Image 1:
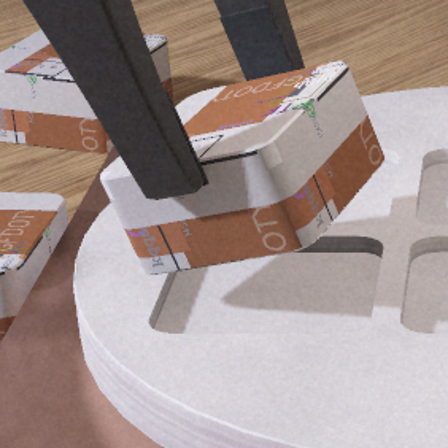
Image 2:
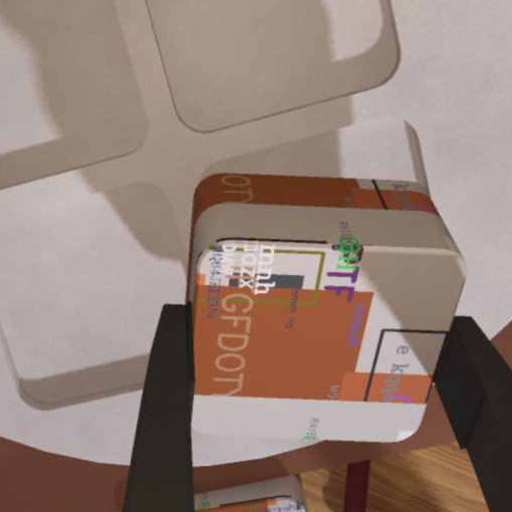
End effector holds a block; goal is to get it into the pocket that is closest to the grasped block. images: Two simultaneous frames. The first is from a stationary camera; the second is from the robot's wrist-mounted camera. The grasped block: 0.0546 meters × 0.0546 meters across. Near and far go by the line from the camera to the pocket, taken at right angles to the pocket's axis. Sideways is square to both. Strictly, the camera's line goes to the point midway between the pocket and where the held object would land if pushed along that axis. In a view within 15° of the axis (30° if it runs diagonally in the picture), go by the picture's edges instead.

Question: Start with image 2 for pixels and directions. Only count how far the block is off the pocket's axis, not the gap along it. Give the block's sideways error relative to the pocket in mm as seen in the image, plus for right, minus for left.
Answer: -8.7 mm
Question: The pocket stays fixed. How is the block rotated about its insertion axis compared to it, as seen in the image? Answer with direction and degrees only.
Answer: clockwise 19 degrees
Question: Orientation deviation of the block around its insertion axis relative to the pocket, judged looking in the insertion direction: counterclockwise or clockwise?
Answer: clockwise
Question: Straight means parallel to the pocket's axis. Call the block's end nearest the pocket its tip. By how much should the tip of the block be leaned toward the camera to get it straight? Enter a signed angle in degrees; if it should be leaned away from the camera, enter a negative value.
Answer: -18°
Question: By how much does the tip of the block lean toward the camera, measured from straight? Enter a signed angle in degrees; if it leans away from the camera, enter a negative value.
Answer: 18°
